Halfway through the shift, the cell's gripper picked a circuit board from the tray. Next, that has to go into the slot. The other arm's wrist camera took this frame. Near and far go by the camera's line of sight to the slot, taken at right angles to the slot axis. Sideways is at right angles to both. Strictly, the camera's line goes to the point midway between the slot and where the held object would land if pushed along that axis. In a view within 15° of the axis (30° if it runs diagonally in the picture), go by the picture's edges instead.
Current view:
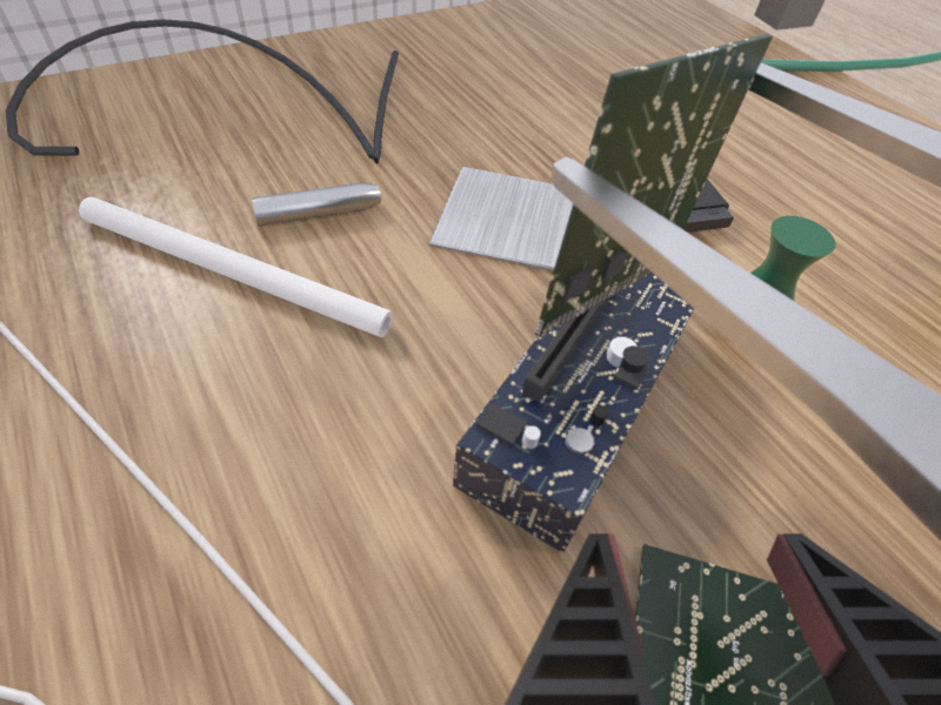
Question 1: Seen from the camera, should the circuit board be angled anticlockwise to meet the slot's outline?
Yes
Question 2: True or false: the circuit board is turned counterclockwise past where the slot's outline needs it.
False
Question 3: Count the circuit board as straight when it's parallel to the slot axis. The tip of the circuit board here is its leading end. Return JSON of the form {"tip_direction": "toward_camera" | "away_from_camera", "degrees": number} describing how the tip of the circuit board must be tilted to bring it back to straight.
{"tip_direction": "away_from_camera", "degrees": 6}
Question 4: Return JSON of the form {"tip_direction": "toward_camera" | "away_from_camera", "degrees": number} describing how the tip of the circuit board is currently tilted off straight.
{"tip_direction": "toward_camera", "degrees": 6}
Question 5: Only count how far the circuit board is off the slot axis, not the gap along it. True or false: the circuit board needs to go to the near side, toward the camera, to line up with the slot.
False
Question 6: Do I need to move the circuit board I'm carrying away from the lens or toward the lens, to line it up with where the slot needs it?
I need to move it away from the lens.
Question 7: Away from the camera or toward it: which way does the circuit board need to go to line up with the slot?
away
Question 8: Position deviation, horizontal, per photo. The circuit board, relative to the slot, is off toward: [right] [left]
Right
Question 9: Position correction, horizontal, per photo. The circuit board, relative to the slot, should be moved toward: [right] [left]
Left
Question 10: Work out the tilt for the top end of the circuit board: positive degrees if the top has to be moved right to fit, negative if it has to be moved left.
-2°
